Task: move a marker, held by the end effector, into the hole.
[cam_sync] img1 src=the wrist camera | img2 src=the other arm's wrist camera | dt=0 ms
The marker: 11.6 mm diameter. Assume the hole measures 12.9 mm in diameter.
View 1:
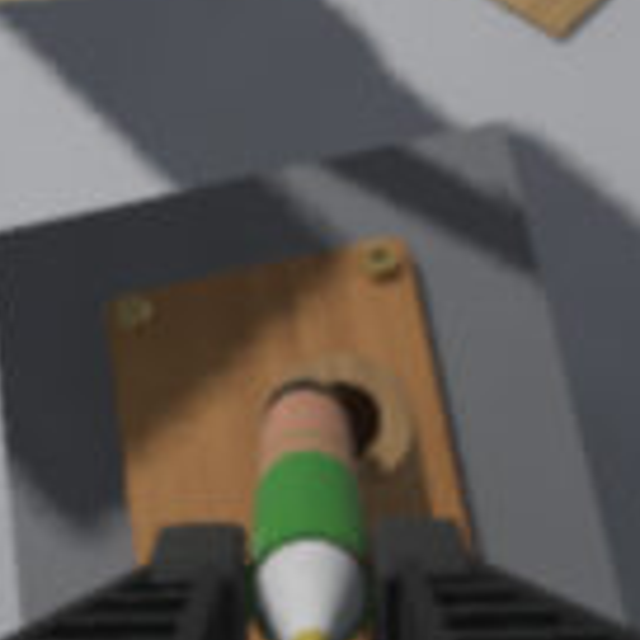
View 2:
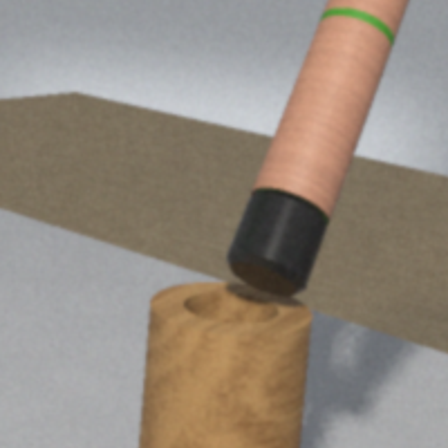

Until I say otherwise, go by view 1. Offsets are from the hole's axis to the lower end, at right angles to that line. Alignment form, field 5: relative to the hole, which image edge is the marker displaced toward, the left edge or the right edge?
Left edge

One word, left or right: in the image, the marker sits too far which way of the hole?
left

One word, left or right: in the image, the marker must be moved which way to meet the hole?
right

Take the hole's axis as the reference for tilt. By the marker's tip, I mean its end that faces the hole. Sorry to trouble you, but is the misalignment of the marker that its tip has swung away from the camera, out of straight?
Yes

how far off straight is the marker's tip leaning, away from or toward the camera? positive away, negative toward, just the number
+38°
